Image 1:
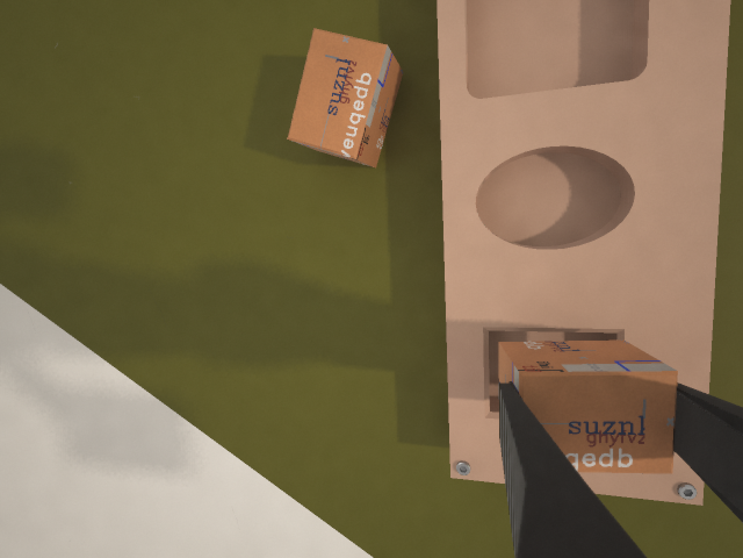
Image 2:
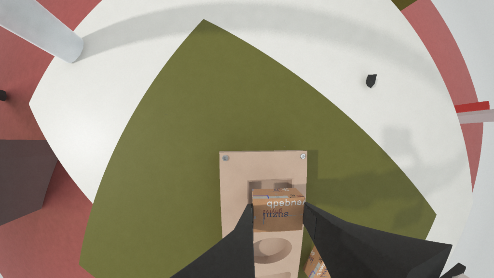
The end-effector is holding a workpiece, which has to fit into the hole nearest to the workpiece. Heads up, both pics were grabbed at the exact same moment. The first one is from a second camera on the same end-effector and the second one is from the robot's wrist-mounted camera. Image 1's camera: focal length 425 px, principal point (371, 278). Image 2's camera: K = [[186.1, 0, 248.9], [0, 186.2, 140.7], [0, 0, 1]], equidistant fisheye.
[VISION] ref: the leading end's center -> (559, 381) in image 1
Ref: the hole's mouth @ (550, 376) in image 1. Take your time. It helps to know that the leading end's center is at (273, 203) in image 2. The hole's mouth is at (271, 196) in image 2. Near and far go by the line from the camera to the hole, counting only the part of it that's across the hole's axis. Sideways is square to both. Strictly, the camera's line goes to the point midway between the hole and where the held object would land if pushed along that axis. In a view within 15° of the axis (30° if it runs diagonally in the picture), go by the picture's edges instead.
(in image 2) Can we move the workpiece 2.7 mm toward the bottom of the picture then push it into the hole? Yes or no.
No. That move goes the wrong way. Swing the workpiece's rear end 9° to the right, pivoting on its leading end. Move the workpiece 2.7 mm toward the top of the picture. Then guide it straight in.
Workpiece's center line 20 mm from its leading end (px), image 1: (580, 405)
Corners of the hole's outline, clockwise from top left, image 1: (488, 332), (618, 334), (616, 422), (489, 413)
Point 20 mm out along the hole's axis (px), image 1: (559, 397)
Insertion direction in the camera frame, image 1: [0.26, -0.14, 0.95]
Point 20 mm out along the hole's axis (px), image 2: (277, 202)
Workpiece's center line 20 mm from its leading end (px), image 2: (276, 210)
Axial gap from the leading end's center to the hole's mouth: 12.5 mm
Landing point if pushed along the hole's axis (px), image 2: (270, 199)
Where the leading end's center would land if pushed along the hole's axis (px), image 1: (553, 369)
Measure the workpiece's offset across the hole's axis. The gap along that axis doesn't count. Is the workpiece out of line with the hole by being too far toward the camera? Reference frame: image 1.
Yes
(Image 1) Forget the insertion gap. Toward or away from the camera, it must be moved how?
Away from the camera
